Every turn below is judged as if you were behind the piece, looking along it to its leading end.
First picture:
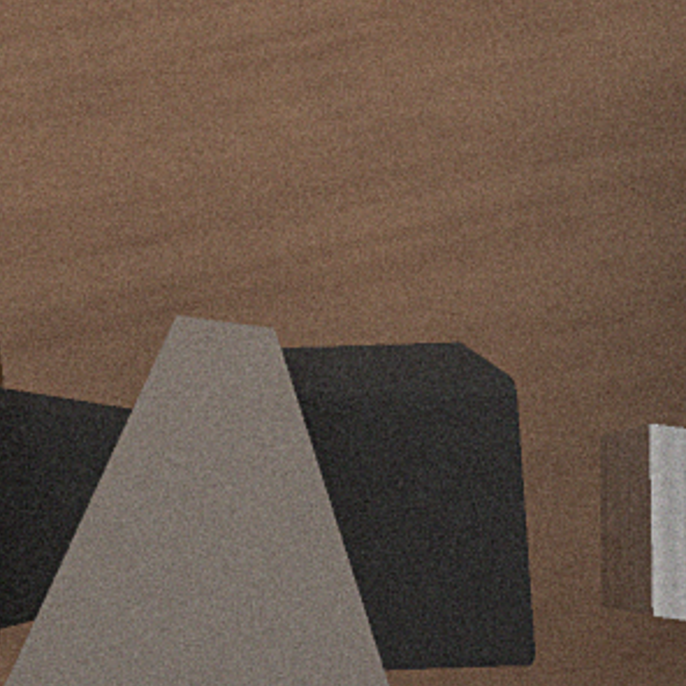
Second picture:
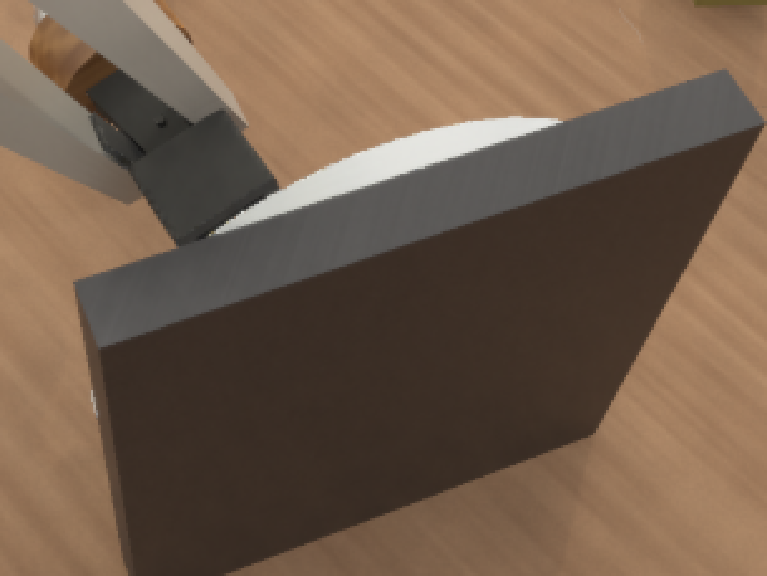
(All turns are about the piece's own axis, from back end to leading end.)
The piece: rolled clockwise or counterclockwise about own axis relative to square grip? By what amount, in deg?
Counterclockwise, 14 degrees

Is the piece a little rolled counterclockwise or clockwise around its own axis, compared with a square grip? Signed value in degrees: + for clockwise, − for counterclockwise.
-14
